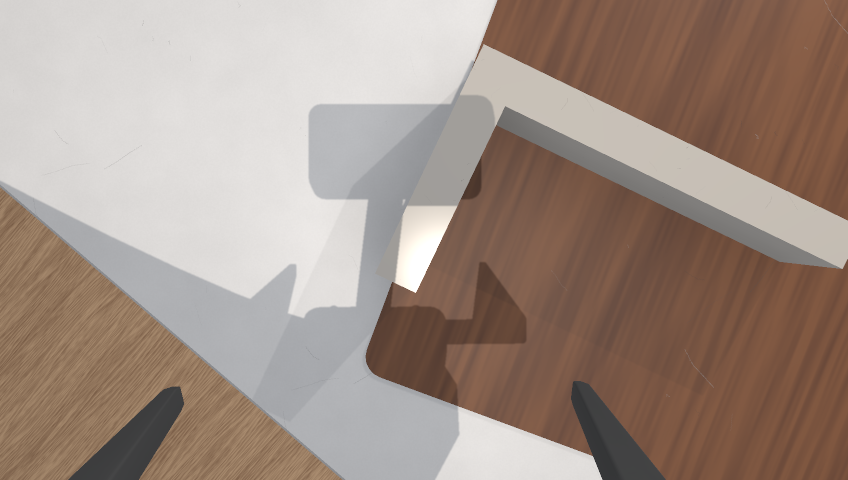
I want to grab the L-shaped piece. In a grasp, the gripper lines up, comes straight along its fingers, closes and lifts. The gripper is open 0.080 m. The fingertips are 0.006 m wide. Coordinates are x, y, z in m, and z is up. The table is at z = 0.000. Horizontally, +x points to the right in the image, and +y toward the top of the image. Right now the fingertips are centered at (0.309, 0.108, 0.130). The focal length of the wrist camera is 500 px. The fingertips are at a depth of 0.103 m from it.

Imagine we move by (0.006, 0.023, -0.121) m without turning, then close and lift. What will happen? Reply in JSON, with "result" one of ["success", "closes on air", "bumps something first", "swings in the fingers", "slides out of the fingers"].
{"result": "swings in the fingers"}

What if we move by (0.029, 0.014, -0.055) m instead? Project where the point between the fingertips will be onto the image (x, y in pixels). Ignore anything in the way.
(485, 289)

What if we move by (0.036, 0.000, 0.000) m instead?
(552, 392)

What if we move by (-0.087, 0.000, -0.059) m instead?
(125, 330)

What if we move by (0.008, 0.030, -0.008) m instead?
(417, 246)

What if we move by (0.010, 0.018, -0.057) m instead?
(425, 275)

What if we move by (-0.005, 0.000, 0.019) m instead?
(337, 431)

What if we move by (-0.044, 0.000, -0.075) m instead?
(273, 320)
